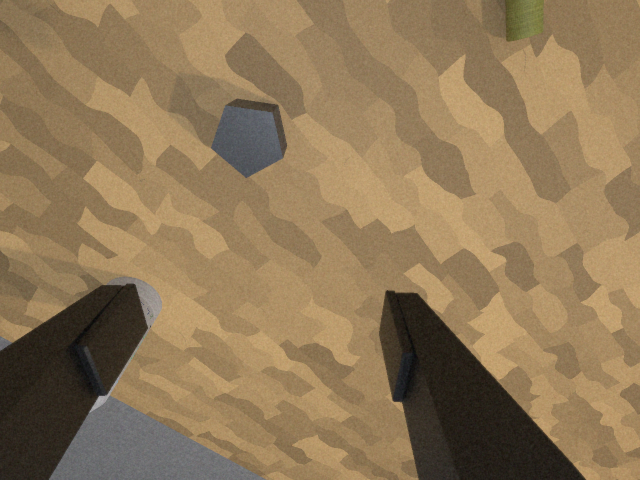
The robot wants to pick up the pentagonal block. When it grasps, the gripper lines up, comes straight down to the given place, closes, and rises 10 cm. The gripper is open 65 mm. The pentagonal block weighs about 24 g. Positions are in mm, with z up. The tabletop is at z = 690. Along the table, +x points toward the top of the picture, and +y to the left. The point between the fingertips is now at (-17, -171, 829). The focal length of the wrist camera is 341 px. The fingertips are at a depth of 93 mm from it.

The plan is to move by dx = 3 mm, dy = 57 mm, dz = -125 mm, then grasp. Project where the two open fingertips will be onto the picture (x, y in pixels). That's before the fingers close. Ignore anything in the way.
(140, 161) and (251, 164)

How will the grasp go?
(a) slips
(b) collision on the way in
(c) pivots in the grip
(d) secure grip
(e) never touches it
b

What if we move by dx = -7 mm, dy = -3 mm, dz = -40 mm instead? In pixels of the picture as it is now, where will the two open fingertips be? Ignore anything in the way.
(202, 252) and (371, 256)

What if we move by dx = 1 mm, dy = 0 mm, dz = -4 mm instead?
(148, 294) and (379, 300)

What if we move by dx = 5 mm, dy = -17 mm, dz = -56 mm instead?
(243, 207) and (402, 211)
